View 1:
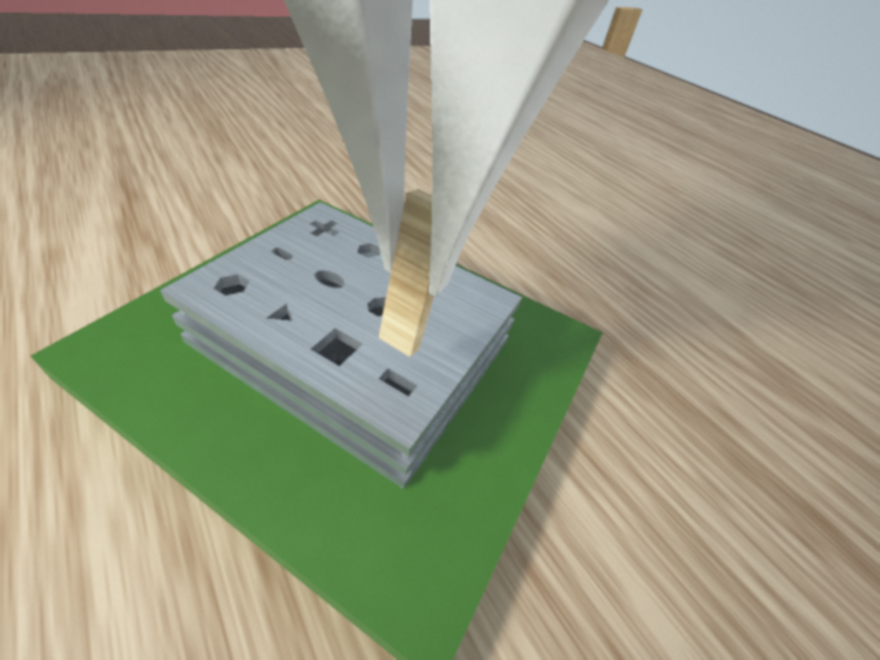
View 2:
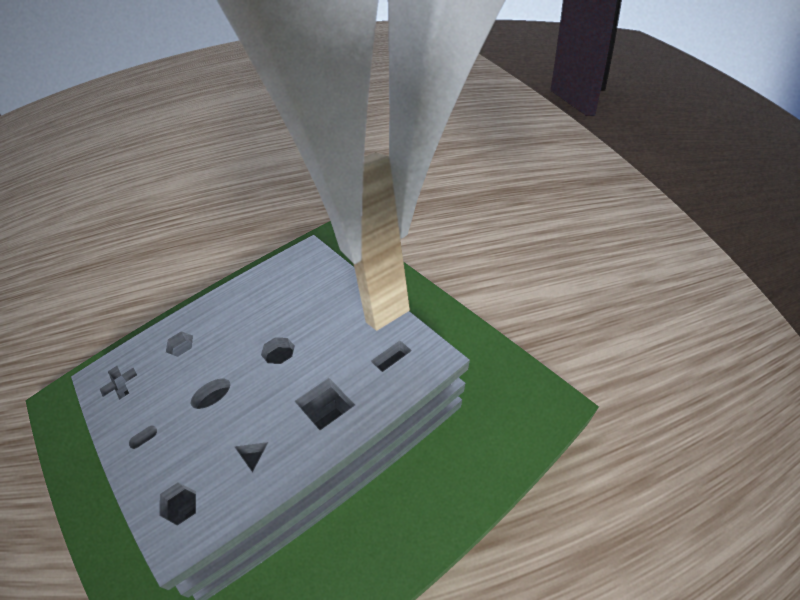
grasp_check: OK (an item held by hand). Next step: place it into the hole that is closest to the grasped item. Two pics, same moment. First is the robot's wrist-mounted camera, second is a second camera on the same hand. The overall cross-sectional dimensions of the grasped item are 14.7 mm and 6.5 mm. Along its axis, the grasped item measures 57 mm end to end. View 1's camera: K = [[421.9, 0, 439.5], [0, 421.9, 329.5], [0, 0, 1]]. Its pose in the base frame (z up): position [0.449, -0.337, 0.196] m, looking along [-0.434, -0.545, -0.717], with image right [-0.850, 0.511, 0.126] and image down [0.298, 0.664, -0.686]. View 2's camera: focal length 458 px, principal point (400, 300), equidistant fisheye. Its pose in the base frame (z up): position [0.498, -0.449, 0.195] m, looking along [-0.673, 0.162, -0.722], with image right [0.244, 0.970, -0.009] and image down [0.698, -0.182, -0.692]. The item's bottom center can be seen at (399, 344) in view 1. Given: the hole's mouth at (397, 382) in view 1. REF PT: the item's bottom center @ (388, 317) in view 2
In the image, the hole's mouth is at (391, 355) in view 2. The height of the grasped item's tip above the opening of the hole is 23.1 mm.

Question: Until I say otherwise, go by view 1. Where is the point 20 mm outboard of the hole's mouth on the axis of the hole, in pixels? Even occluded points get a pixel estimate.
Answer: (400, 350)

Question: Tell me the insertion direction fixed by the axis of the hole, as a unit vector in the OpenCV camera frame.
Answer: [-0.13, 0.69, 0.72]

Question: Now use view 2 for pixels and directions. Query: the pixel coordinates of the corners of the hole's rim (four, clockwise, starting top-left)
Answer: (370, 361), (400, 340), (412, 350), (382, 372)

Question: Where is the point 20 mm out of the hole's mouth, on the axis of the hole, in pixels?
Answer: (390, 321)

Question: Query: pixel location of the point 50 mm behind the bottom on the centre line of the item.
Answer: (365, 184)

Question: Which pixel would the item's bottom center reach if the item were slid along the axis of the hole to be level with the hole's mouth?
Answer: (389, 357)

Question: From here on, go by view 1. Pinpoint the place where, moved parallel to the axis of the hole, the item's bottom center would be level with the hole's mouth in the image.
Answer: (395, 381)

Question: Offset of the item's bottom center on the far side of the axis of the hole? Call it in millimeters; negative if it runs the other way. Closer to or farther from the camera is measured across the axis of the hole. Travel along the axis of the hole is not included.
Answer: 0.4

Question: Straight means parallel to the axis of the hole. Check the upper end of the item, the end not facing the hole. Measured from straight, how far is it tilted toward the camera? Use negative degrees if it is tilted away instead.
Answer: -8°

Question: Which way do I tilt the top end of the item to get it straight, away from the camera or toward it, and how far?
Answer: Toward the camera, 8 degrees

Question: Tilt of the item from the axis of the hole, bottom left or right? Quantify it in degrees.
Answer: Left, 6 degrees

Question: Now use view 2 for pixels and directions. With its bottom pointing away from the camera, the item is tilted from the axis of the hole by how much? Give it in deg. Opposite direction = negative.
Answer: -9

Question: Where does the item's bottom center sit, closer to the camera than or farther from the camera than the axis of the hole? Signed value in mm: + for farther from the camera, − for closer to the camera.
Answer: -0.7
